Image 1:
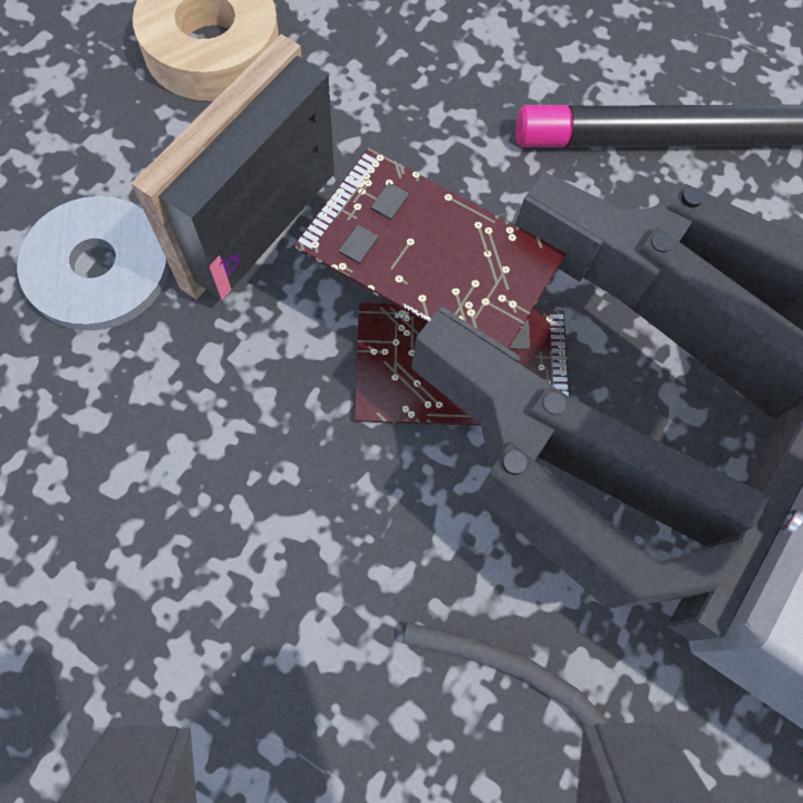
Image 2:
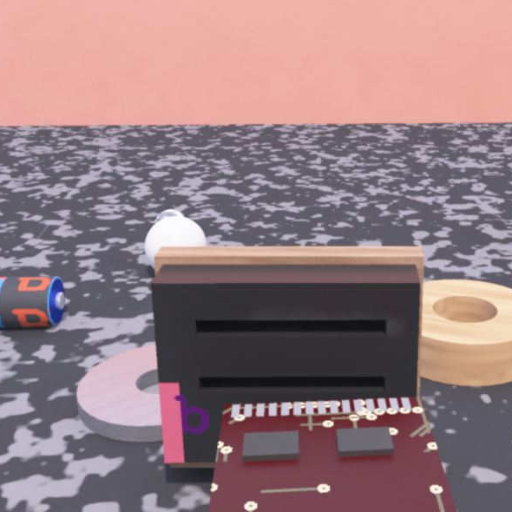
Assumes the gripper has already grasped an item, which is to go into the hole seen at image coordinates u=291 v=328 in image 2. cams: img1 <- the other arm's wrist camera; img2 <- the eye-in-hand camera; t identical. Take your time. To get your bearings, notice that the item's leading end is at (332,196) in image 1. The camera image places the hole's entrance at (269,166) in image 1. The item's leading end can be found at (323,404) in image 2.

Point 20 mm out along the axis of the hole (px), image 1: (339,210)
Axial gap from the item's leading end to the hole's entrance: 12.9 mm
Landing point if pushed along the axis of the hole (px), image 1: (289,169)
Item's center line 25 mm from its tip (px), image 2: (331,505)
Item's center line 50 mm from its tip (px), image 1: (514,296)
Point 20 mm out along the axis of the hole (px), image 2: (282,386)
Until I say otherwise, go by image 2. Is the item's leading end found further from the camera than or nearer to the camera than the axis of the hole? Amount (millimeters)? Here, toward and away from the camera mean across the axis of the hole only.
Further, 7.0 mm
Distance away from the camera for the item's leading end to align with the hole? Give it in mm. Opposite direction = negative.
-7.0
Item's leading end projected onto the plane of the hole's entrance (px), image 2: (325,365)
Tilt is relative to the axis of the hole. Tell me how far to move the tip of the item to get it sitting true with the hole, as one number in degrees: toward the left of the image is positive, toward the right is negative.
-4°
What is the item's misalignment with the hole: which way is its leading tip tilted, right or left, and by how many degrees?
Left, 4 degrees
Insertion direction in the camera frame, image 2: [-0.02, -0.28, 0.96]
